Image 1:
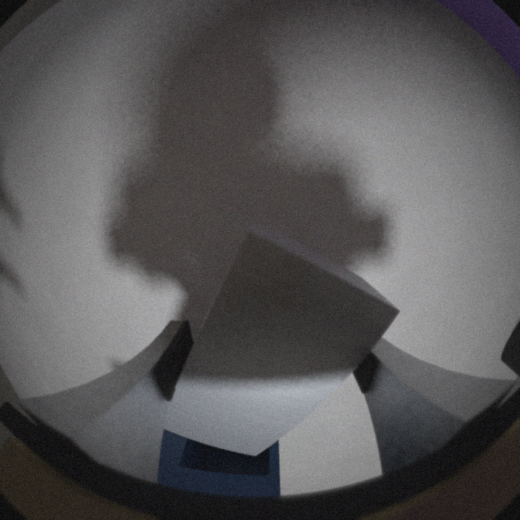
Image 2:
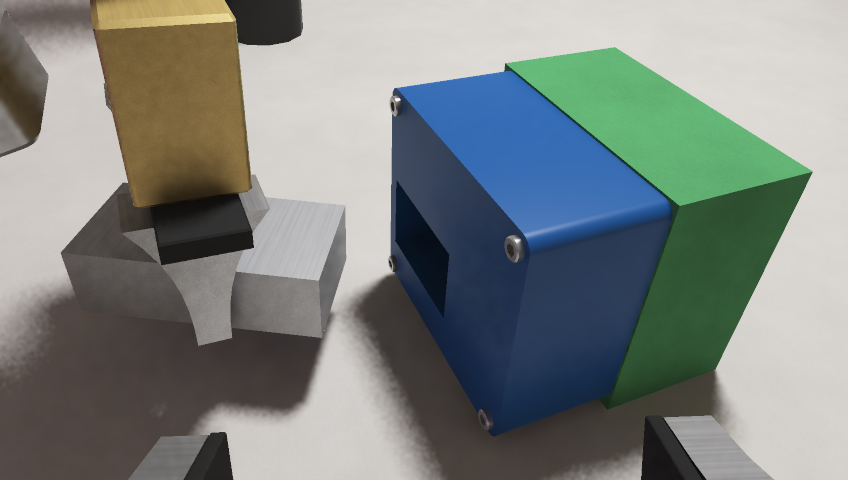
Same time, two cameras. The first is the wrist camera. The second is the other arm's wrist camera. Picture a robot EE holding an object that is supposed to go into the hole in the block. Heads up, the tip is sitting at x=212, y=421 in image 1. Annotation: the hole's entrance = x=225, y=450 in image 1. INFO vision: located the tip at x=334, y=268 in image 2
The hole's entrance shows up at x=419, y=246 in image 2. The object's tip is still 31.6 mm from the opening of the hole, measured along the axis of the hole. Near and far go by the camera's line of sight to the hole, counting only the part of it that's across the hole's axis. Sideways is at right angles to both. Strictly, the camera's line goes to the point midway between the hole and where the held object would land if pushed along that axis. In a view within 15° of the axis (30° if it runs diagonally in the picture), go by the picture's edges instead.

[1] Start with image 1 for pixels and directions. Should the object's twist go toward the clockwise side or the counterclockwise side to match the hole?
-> clockwise
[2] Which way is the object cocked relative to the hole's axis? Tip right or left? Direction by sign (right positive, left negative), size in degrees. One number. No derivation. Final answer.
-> -26
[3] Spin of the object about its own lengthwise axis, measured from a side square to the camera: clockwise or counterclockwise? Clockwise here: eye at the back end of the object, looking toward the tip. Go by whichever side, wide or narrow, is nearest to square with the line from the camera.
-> counterclockwise
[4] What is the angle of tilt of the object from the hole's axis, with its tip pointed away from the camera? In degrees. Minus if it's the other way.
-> 14
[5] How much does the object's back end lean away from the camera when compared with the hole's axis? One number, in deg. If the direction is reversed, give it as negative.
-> -14
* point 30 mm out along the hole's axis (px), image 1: x=216, y=422
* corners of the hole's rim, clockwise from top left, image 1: x=191, y=425, x=269, y=431, x=269, y=475, x=178, y=466
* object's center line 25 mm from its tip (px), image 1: x=235, y=392
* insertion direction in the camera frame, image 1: [0.04, 0.97, 0.25]
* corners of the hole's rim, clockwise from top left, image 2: x=396, y=179, x=449, y=254, x=443, y=318, x=395, y=240
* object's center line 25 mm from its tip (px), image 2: x=260, y=260
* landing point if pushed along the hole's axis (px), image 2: x=420, y=247
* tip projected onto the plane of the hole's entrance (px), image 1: x=223, y=451
